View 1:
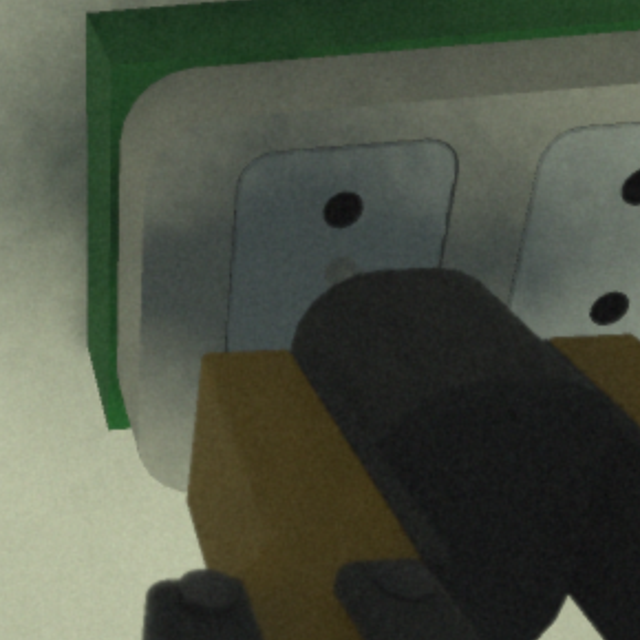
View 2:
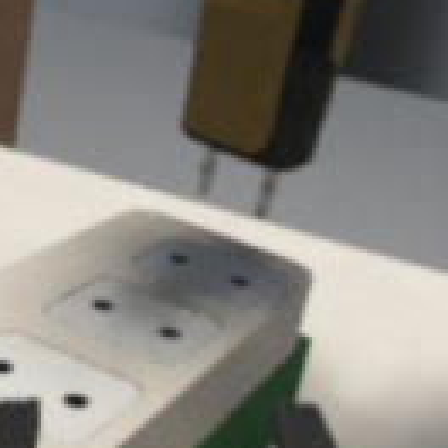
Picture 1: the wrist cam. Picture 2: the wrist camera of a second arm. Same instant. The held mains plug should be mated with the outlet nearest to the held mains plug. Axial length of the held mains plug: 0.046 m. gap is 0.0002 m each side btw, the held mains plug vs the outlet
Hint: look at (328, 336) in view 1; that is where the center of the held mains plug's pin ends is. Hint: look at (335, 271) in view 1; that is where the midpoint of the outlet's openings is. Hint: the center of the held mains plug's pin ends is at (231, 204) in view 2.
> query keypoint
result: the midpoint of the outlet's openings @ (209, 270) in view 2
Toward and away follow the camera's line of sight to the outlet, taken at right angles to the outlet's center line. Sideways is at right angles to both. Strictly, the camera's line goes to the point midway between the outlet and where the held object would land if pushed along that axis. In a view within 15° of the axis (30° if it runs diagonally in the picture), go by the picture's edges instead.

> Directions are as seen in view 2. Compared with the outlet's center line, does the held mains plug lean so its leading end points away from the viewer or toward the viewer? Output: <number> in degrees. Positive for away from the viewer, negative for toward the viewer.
+2
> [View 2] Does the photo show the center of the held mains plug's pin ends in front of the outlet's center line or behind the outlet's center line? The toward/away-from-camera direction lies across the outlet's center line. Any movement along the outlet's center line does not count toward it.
Behind
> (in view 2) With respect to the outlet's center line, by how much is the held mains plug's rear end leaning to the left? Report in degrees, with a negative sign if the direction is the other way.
-1
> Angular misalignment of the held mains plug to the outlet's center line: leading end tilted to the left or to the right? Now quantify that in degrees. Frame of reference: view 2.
1 degree left
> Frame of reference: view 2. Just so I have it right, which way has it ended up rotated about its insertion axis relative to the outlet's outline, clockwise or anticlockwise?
Clockwise
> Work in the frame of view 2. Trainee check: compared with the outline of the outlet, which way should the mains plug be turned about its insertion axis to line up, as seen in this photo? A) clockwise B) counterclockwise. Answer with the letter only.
B
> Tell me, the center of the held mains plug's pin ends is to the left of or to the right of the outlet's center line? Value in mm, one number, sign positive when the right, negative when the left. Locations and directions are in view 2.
+2.1
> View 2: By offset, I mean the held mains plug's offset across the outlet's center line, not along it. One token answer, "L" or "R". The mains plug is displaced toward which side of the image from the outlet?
R
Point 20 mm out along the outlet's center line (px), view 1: (380, 338)
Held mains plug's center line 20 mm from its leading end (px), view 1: (384, 413)
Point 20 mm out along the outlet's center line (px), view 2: (223, 204)
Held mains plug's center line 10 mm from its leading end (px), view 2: (239, 171)
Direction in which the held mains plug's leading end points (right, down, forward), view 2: [-0.20, 0.89, 0.40]
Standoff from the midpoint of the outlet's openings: 18.4 mm
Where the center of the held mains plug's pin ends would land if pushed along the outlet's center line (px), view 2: (218, 264)
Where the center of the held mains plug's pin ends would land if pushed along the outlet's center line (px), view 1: (291, 275)
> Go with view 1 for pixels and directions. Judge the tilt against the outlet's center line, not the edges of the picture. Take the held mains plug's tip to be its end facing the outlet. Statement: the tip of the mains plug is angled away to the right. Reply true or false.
false
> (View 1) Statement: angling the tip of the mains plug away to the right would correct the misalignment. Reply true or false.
true
